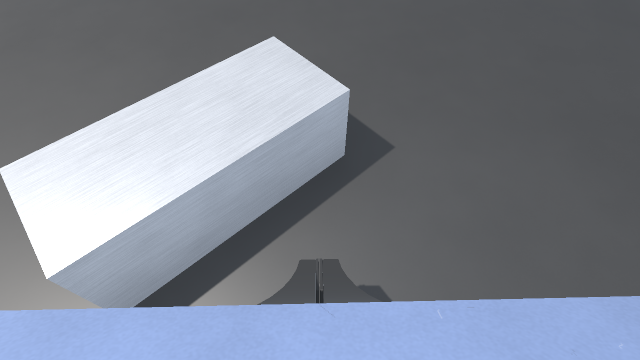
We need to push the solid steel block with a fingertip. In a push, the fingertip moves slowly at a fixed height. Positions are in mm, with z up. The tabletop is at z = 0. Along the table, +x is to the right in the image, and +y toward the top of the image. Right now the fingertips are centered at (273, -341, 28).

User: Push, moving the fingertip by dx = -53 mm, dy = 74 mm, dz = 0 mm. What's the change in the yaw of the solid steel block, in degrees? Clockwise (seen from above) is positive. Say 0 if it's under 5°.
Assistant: -18
